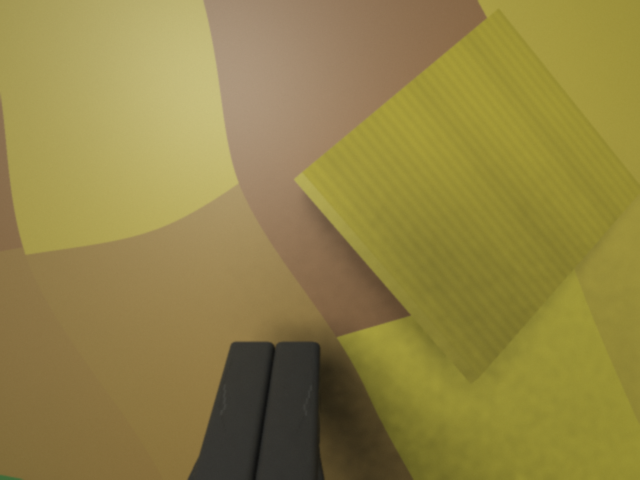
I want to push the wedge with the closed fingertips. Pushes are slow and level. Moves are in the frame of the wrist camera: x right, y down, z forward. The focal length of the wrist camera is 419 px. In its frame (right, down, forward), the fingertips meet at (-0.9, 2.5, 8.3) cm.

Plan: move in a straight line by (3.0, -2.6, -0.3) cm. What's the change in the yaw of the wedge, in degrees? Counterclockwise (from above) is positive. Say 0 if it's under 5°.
0
